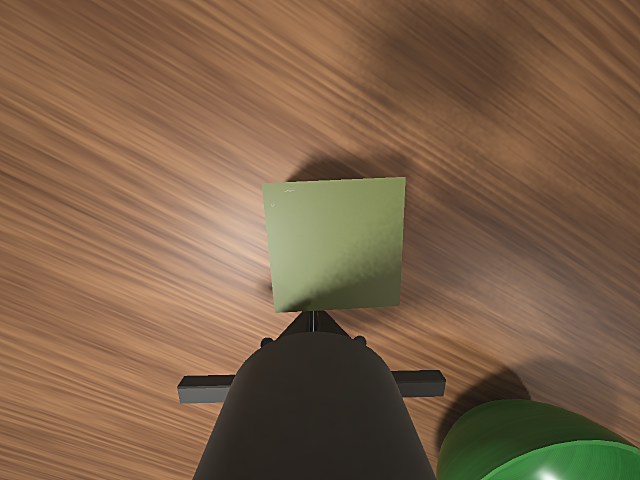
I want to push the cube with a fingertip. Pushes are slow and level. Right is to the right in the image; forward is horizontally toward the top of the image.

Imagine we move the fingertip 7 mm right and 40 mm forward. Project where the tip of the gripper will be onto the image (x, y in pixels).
[325, 251]

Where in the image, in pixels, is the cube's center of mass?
[330, 235]

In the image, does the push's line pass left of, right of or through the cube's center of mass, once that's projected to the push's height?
Through it

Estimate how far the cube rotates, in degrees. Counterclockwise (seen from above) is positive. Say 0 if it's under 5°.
0
